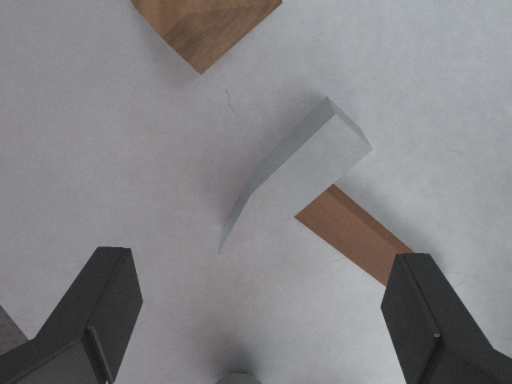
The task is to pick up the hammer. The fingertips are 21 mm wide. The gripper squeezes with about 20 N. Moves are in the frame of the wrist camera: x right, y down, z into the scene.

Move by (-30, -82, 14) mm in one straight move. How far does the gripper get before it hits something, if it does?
All the way
